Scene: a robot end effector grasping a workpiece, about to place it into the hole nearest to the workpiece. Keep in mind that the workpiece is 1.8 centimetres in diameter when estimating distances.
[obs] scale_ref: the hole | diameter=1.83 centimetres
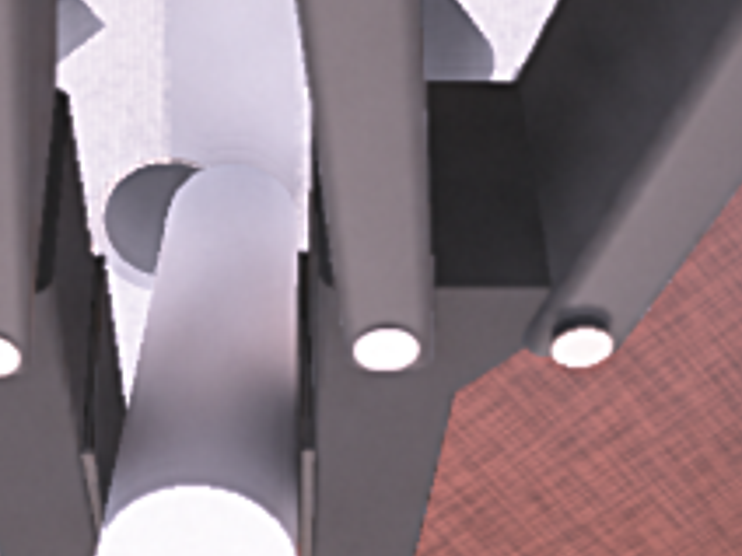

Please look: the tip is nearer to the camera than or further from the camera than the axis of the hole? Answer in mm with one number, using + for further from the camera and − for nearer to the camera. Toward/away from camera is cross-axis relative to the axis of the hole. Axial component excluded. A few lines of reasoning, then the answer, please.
Tip at (233, 225), hole at (167, 226)
Gap along the axis ≈ 3.1 mm
Pushed straight in, it lands at (233, 215)
Its miss has a component of 16.2 px nearer to the camera
Scale that way ≈ 6.37 px/mm
Offset = 16.2 / 6.37 = 2.5 mm
Final answer: -2.5

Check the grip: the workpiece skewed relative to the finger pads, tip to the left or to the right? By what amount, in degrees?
right, 1°

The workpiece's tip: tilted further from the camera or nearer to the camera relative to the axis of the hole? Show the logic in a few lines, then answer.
If it were straight, the workpiece would be seen about 27° from end-on
It's seen about 21° from end-on
Its rear end leans 27 - 21 = 6° nearer to the camera, so its tip points further from the camera
Final answer: further

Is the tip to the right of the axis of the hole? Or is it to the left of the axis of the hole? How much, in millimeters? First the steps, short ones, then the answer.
Tip at (233, 225), hole at (167, 226)
Gap along the axis ≈ 3.1 mm
Pushed straight in, it lands at (233, 215)
Its miss has a component of 64.5 px to the right
Scale that way ≈ 7.19 px/mm
Offset = 64.5 / 7.19 = 9.0 mm
Final answer: right, 9.0 mm

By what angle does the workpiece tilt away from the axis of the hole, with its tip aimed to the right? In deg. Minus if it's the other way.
+1
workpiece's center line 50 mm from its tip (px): (215, 390)
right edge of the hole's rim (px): (232, 231)
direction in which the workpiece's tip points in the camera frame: [0.04, -0.49, 0.87]
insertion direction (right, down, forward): [0.02, -0.58, 0.82]
